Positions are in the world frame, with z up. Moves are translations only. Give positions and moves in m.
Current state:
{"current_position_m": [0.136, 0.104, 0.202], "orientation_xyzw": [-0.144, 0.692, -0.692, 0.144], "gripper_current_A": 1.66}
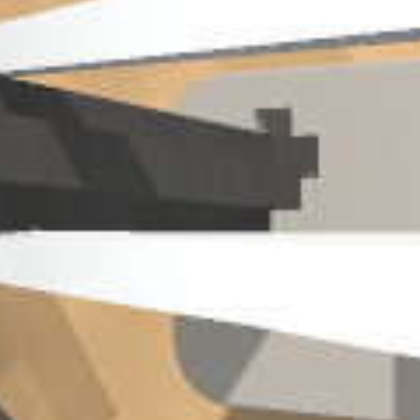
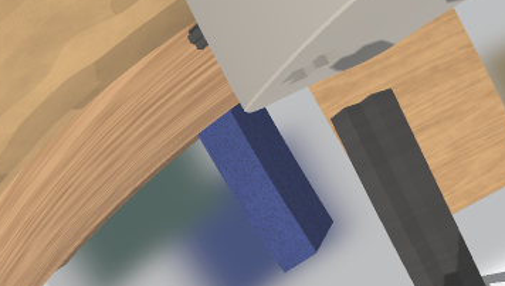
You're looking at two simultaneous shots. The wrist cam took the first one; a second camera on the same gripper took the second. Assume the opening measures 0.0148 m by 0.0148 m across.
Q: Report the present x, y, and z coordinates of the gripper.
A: [0.136, 0.104, 0.202]

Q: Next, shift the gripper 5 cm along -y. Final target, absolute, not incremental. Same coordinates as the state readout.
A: [0.136, 0.054, 0.202]

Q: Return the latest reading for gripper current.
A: 1.66 A
